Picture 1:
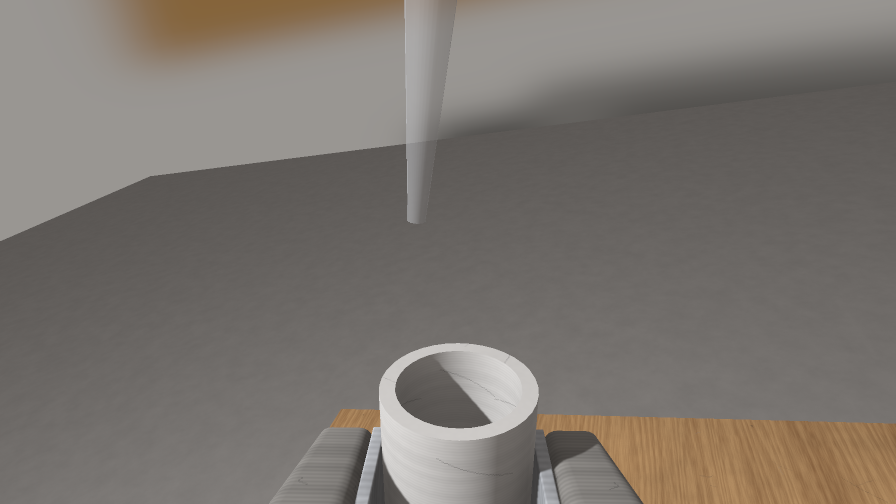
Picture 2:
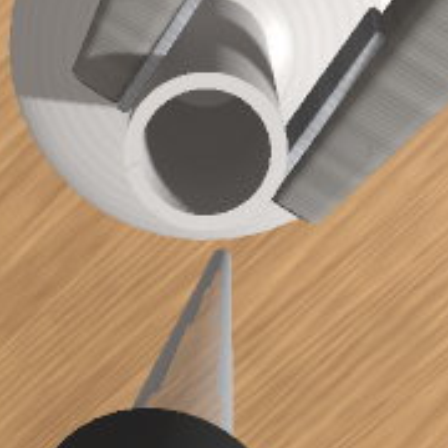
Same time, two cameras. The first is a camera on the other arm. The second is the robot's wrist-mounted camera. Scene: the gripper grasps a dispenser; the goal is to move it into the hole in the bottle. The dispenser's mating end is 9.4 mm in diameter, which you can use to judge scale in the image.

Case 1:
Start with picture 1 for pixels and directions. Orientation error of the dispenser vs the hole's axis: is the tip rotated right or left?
Left
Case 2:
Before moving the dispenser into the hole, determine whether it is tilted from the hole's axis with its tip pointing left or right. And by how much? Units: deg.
Left, 5°
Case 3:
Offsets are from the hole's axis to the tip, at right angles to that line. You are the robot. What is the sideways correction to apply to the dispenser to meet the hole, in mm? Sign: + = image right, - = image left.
+4.5 mm
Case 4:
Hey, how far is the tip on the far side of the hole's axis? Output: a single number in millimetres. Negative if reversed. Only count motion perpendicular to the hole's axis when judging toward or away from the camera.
4.2
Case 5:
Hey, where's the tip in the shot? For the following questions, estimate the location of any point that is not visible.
x=416, y=220
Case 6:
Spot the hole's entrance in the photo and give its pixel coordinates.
x=458, y=385
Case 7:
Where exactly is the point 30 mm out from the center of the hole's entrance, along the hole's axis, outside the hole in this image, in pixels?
x=461, y=114
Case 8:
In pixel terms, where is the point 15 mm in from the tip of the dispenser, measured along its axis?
x=425, y=74
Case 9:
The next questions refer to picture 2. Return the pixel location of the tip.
x=222, y=257
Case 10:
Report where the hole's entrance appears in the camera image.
x=204, y=152
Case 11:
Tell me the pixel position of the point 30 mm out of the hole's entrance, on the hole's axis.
x=204, y=237
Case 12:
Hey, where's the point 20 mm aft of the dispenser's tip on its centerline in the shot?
x=204, y=328
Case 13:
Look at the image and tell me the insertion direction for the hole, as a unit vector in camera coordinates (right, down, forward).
[0.14, -0.31, 0.94]
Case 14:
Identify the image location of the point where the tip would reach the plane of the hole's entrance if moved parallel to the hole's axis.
x=220, y=205
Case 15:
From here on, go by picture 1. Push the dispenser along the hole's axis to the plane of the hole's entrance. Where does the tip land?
x=419, y=364
